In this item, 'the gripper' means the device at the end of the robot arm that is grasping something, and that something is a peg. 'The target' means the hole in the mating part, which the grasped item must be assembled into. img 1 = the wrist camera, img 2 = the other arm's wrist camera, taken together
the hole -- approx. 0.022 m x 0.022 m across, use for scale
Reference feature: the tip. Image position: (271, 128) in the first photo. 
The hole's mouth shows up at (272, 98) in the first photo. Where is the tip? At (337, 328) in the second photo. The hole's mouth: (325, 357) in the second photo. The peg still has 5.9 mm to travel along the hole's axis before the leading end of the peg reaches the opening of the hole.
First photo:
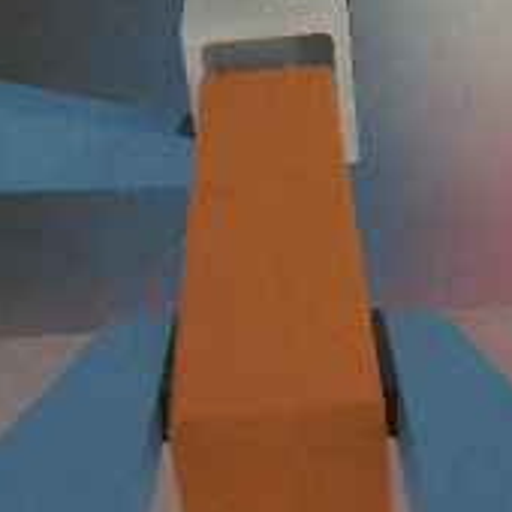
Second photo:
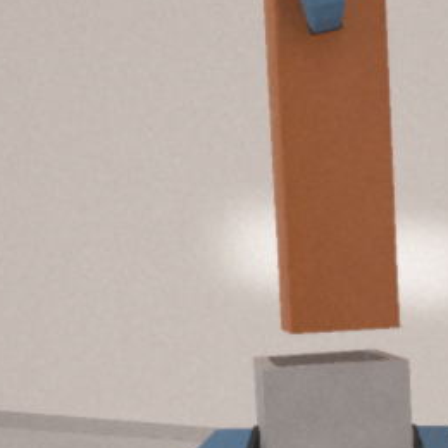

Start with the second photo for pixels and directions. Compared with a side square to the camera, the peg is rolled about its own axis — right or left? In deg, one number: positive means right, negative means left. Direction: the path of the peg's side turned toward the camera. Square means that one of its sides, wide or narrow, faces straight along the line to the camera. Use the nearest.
11
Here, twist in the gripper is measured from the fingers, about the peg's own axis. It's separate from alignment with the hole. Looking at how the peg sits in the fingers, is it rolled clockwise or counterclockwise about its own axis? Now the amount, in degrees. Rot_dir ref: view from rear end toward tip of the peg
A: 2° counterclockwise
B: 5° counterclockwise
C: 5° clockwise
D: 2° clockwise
B
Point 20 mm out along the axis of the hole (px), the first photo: (275, 154)
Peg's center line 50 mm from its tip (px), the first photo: (278, 310)
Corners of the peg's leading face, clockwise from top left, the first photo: (199, 76), (331, 64), (340, 178), (215, 190)
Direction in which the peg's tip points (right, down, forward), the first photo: [-0.06, -0.45, 0.89]
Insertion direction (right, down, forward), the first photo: [-0.06, -0.45, 0.89]
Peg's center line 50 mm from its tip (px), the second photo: (325, 79)
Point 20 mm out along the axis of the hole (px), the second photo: (320, 259)
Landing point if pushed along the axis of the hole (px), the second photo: (338, 357)
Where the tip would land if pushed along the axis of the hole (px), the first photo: (271, 113)
